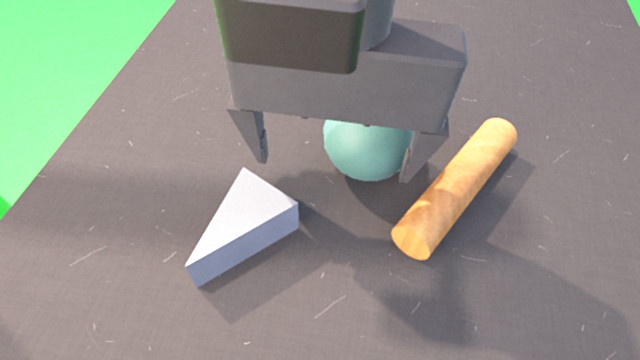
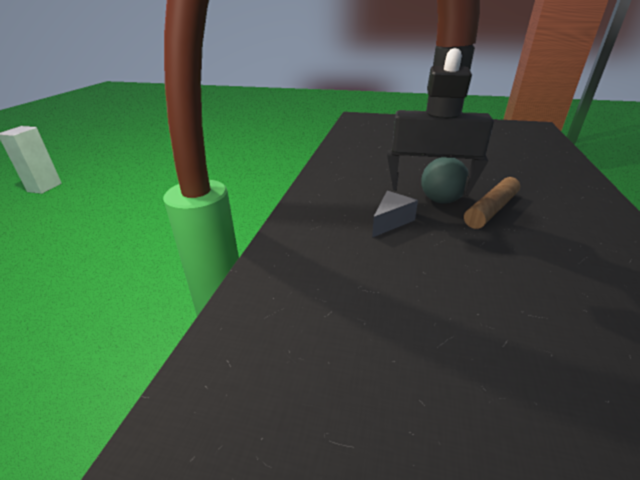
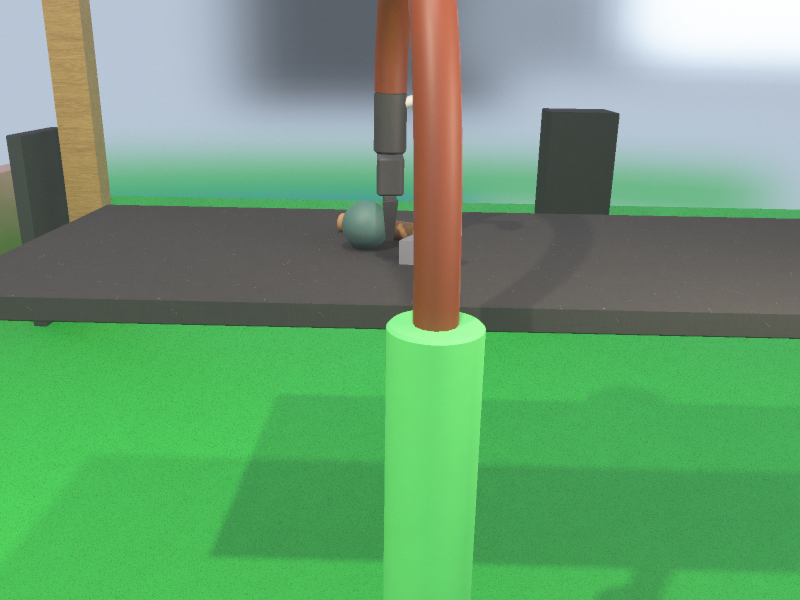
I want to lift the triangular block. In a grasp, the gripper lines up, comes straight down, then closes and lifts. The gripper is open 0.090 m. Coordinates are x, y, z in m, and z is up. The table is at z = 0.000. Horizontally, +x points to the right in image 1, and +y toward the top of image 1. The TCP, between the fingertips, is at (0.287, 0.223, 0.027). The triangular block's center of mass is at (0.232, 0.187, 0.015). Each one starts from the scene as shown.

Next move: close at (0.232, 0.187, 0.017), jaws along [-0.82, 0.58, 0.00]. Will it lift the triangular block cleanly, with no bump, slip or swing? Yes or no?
Yes

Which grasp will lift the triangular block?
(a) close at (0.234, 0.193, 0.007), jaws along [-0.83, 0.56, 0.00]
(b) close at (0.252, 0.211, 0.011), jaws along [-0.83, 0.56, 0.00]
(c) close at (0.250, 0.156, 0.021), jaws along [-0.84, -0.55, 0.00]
(a)

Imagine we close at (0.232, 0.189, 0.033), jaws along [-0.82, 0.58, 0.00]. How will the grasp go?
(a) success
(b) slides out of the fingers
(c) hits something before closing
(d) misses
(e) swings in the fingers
d

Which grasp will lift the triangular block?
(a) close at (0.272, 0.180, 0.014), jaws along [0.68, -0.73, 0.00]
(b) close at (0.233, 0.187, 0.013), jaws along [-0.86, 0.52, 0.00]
(b)

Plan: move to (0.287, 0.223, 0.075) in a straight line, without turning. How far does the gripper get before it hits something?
All the way

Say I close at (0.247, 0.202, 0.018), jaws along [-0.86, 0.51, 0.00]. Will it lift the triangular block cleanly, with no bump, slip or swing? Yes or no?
Yes
